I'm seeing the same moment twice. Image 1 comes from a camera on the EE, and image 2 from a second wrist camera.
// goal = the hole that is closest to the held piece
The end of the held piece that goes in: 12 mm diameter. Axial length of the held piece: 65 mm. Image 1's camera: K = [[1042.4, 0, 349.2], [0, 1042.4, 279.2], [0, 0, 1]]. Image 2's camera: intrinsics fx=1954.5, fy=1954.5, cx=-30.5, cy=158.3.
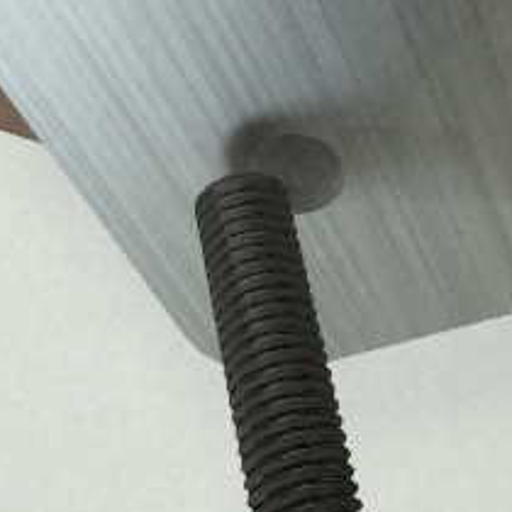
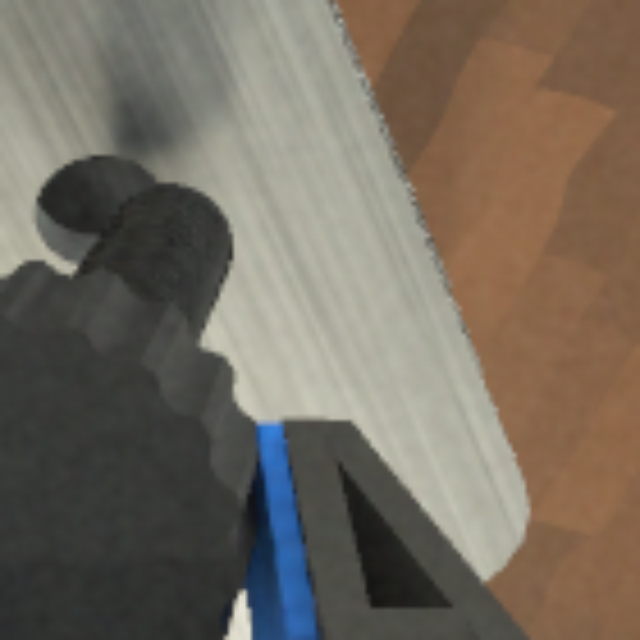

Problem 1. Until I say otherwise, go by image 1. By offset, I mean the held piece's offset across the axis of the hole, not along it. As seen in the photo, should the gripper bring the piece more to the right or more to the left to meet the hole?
It should bring it more to the right.

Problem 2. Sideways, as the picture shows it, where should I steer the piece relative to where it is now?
Further right

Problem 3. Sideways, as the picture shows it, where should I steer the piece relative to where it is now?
Further right

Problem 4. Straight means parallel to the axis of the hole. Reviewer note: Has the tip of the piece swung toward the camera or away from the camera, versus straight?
The tip has swung 15° toward the camera.

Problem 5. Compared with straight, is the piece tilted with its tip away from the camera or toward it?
It's tilted with its tip toward the camera.

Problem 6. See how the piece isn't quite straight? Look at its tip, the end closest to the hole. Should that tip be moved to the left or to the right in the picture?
Right

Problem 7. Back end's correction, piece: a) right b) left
b

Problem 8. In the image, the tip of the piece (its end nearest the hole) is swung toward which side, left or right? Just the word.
left
